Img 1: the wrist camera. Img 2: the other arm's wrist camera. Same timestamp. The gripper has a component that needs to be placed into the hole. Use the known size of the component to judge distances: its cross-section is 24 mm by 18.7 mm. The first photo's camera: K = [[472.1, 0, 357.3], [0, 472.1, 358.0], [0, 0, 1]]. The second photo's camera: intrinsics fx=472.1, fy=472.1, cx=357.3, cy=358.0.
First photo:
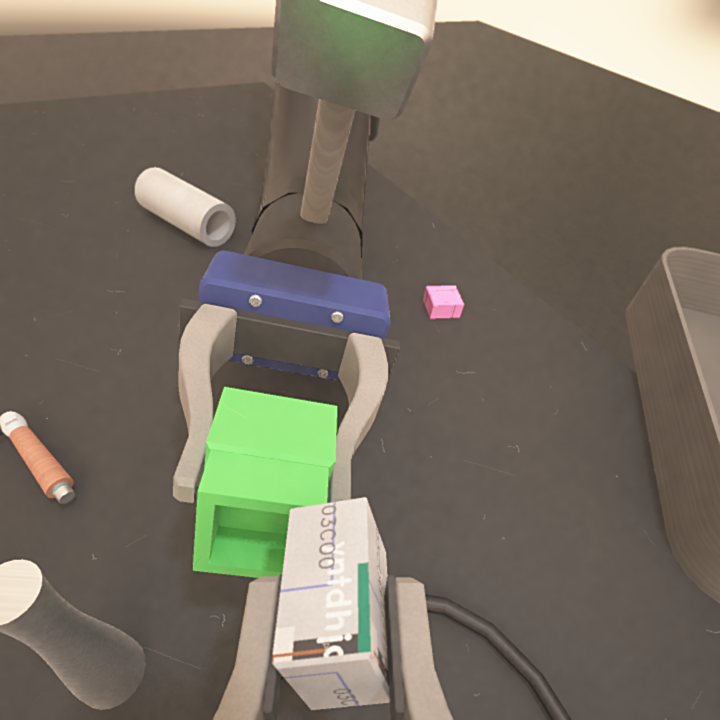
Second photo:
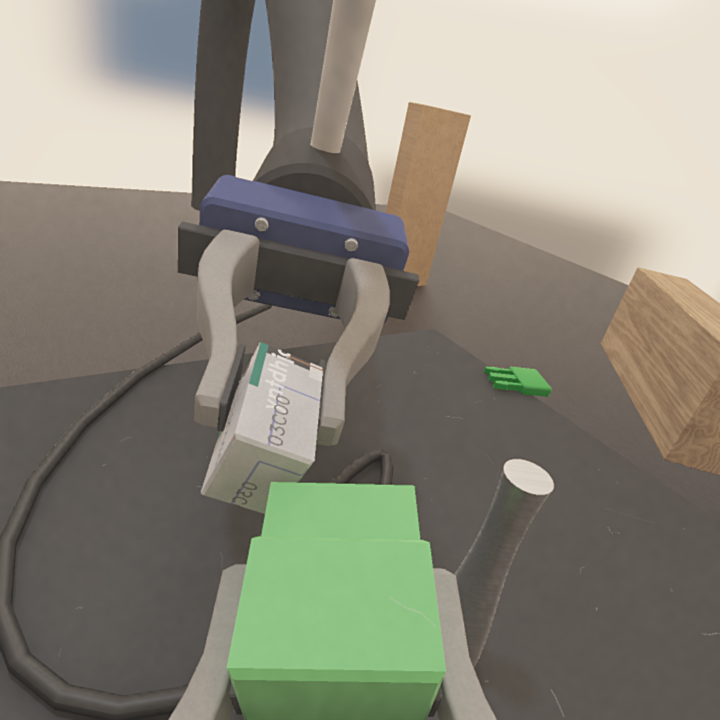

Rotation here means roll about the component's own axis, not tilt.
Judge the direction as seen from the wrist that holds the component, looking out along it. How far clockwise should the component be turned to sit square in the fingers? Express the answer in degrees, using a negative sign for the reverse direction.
15

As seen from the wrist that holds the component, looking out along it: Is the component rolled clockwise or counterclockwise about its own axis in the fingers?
Counterclockwise

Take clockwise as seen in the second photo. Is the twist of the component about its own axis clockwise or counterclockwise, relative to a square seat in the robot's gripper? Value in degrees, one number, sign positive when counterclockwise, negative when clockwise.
-15
